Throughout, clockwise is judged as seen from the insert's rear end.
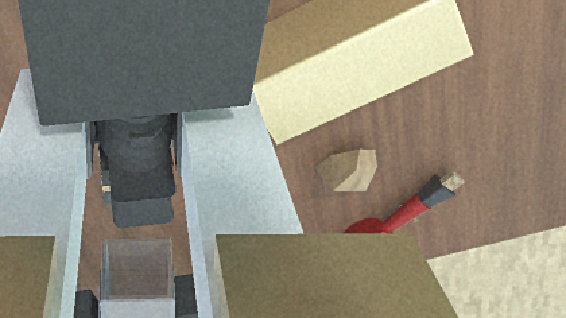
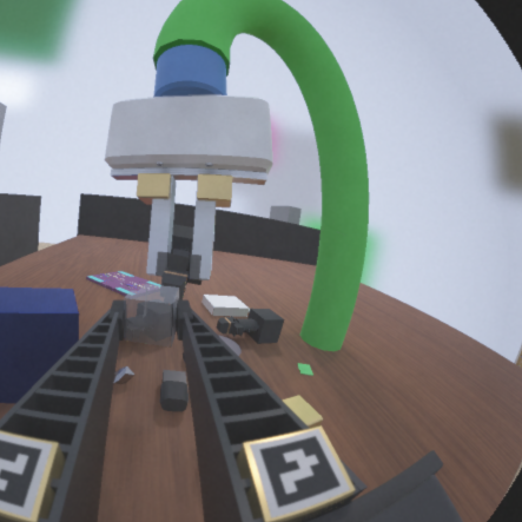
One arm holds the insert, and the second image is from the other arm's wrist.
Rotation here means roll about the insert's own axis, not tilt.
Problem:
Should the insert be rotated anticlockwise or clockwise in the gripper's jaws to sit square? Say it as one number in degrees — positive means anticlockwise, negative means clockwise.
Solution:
-6

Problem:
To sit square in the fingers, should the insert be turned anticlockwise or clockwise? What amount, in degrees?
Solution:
clockwise, 6 degrees
